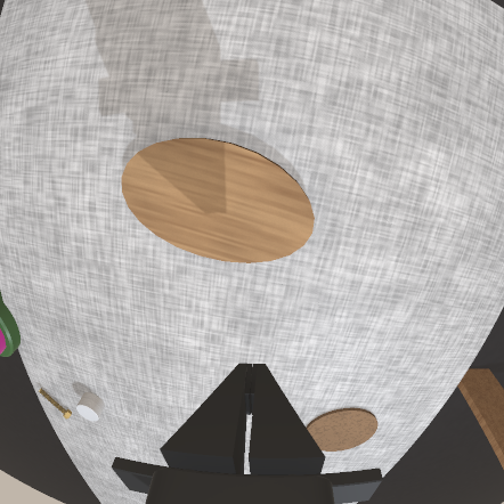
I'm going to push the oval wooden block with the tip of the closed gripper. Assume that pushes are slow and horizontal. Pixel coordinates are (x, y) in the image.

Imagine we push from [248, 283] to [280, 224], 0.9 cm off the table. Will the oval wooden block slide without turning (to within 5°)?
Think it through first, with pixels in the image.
In the image, it goes mostly up.
The center of mass is at [215, 200].
The push's line passes right of the center of mass.
Pushing up, right of the center of mass, turns it counterclockwise.
Answer: No
